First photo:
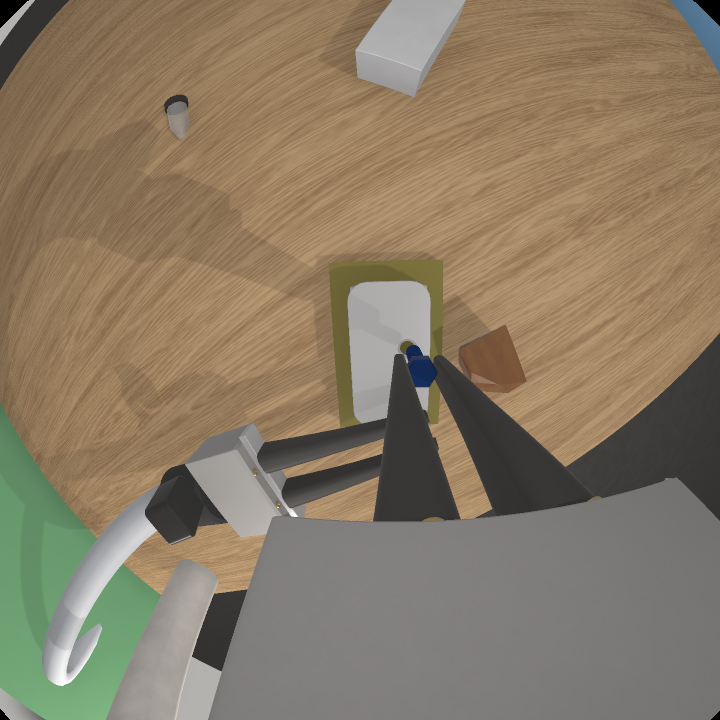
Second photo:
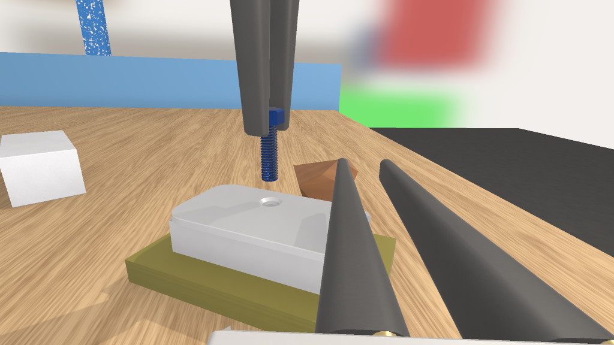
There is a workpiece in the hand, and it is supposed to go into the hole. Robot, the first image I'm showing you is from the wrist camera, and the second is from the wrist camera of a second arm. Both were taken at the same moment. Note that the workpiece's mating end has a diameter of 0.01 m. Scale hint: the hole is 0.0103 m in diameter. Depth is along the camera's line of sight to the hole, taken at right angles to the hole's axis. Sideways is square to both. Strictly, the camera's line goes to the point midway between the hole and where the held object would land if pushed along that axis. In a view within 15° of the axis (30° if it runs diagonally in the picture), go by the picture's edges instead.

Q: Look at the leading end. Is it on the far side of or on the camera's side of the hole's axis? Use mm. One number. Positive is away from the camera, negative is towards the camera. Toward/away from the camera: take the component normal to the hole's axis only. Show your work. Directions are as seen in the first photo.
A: The first photo: leading end at x=413, y=351, hole at x=407, y=348
The second photo: leading end at x=269, y=179, hole at x=270, y=201
Let g be the gap along the axis, d the offset away from the first photo's camera, and s the offset to the right in the first photo
s ≈ 2.6 mm
In the first photo it looks 3.2 mm out along the axis: 0.29 g + 0.96 d - 0.02 s = 3.2
In the second photo it looks 13.7 mm out along the axis: 0.91 g - 0.03 d + 0.41 s = 13.7
Solving: g = 13.9 mm, d = -0.8 mm
Answer: -0.8
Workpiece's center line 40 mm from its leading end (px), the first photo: x=421, y=373
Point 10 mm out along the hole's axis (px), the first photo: x=409, y=352
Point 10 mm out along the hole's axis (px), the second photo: x=270, y=186
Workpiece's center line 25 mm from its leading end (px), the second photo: x=268, y=138
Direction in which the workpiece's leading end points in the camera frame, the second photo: [-0.02, 0.94, 0.34]
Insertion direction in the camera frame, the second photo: [-0.03, 0.95, 0.32]
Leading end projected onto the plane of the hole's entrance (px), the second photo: x=269, y=200
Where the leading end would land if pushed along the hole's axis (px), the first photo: x=410, y=346
